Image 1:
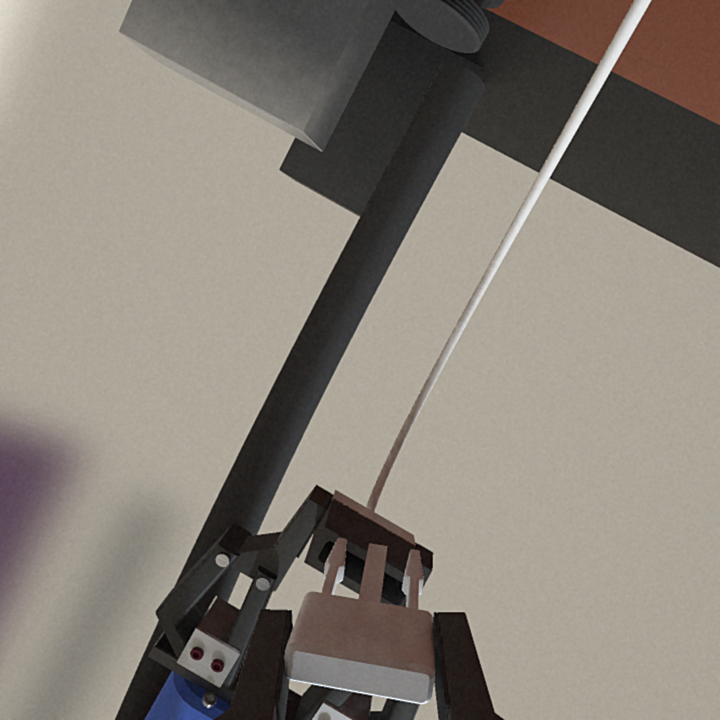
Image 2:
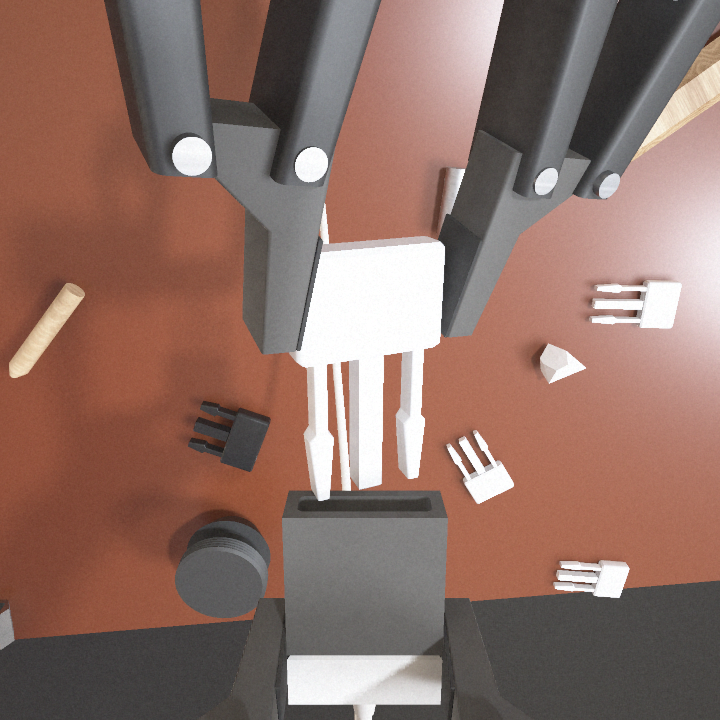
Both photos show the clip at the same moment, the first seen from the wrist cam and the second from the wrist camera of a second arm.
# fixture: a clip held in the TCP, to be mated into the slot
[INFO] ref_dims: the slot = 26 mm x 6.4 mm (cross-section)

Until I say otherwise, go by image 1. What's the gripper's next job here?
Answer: Tilt the clip's back end 4 degrees to the right and 8 degrees nearer to the camera, pivoting on its tip. Roll it 23 degrees clockwise, as seen from its back end. Shift the clip 4 mm to the left and 6 mm further from the camera. Then guide it straight in.
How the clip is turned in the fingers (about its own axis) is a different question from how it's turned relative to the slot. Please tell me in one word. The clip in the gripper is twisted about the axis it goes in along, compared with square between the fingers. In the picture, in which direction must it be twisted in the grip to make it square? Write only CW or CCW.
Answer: CCW
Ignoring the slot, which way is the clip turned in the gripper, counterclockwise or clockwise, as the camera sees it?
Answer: It's turned clockwise in the gripper.
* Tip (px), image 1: (377, 552)
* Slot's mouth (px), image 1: (363, 573)
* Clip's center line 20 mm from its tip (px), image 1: (370, 592)
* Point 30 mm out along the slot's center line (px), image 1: (360, 625)
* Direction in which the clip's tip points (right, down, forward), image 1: [0.10, -0.16, 0.98]
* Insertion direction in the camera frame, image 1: [0.03, -0.02, 1.00]
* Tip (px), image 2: (365, 482)
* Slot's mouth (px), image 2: (364, 503)
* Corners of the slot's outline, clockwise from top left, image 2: (299, 495), (429, 495), (432, 511), (296, 511)
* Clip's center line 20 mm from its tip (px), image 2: (365, 395)
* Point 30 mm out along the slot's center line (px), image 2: (365, 354)
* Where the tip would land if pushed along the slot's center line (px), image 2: (365, 487)
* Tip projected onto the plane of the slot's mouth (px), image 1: (377, 551)
